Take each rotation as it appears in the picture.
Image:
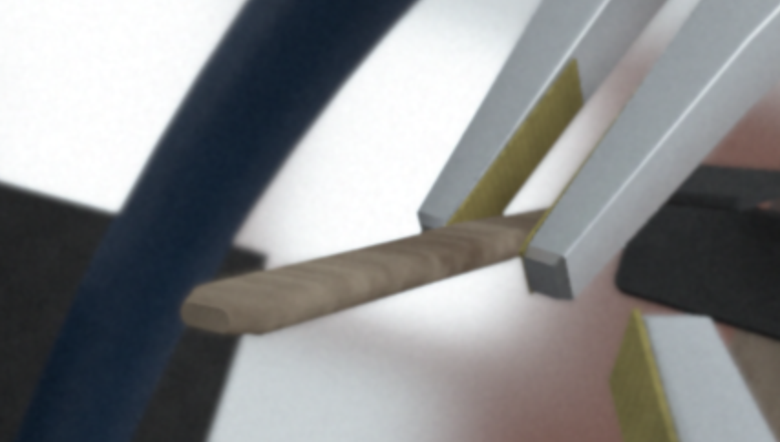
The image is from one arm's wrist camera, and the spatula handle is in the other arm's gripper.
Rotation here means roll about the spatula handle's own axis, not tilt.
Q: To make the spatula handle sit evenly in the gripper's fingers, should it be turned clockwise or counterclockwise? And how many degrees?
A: clockwise, 9°
